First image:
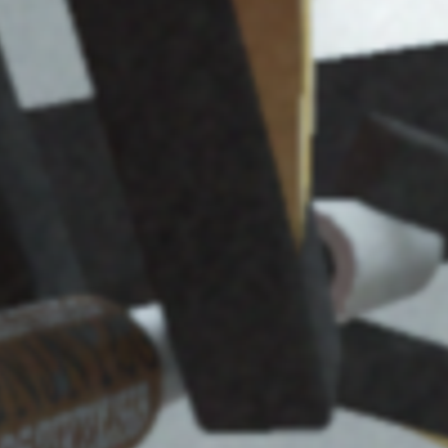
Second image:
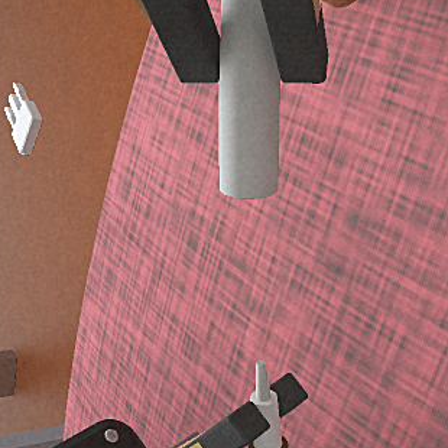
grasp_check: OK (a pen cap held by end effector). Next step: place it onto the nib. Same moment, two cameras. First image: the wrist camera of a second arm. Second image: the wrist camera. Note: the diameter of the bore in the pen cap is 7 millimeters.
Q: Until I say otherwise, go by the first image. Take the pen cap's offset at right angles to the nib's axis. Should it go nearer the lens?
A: Yes
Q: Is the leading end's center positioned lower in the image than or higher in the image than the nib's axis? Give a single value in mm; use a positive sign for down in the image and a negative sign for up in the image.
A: -3
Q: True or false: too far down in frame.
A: False
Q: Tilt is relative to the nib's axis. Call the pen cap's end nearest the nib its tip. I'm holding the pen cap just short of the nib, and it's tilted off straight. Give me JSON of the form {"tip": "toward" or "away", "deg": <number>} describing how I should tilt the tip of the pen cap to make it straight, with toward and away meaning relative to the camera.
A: {"tip": "away", "deg": 2}
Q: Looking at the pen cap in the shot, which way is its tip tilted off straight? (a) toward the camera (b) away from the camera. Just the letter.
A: a
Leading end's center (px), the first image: (293, 268)
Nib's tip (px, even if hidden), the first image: (203, 341)
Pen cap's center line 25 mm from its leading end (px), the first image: (346, 258)
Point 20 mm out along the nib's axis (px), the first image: (277, 317)
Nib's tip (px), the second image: (260, 363)
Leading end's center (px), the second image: (249, 189)
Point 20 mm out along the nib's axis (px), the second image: (255, 277)
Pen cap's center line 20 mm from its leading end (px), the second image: (249, 82)
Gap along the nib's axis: 36 mm
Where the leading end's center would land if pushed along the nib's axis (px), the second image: (258, 352)
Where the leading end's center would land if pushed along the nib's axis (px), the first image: (163, 299)
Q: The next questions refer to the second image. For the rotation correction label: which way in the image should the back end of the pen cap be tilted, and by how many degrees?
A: Left, 2°
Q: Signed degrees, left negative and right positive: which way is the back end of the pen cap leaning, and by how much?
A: +2°
